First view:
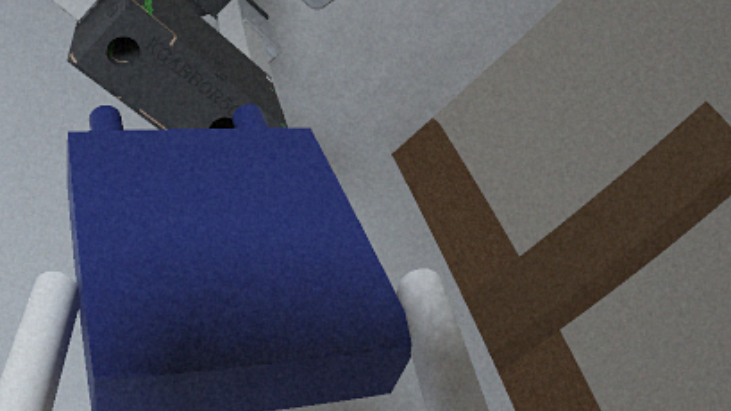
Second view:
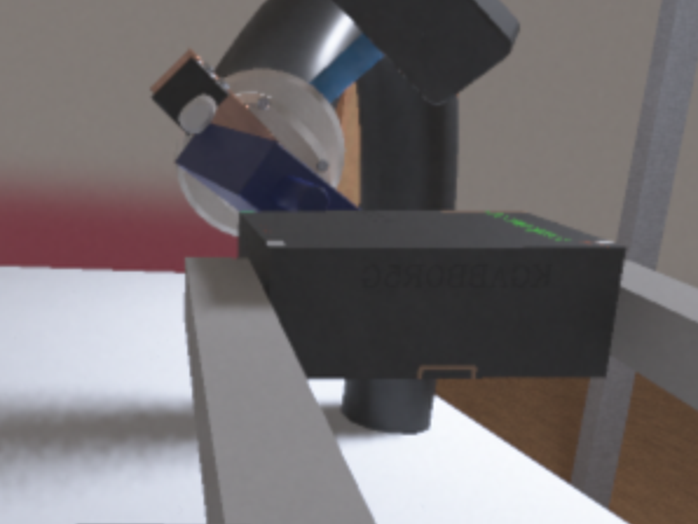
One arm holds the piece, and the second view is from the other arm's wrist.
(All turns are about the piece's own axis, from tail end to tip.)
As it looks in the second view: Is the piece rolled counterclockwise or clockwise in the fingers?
counterclockwise

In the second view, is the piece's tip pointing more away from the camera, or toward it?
toward

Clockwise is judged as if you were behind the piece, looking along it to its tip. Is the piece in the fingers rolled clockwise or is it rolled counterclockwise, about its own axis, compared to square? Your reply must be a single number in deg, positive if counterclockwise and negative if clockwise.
-10
